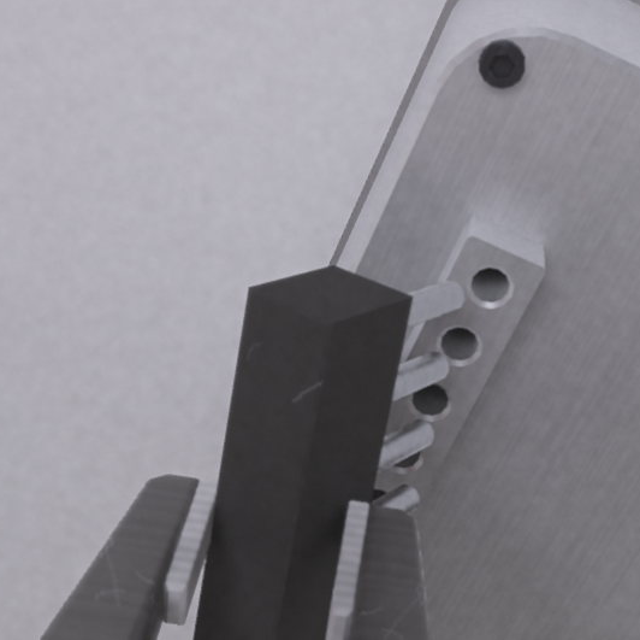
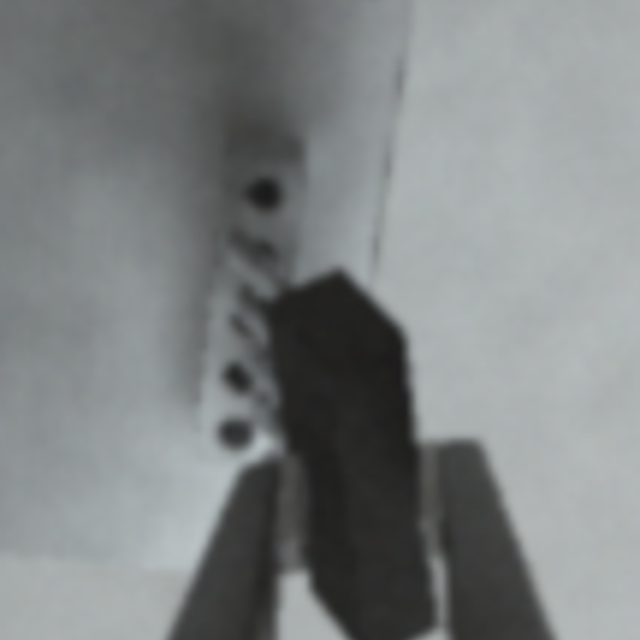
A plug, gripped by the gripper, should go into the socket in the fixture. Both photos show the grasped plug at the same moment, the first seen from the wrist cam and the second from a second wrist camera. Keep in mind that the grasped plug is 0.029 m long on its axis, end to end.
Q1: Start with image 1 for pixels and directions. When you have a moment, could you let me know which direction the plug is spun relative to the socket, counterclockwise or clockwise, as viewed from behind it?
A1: Counterclockwise

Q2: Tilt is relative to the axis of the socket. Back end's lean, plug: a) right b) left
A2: b

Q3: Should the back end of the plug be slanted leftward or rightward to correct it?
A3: It should be slanted rightward.

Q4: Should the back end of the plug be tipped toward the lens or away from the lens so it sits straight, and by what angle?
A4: Away from the lens, 10°

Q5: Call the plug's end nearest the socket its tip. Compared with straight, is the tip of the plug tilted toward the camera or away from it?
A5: The tip is tilted 10° away from the camera.
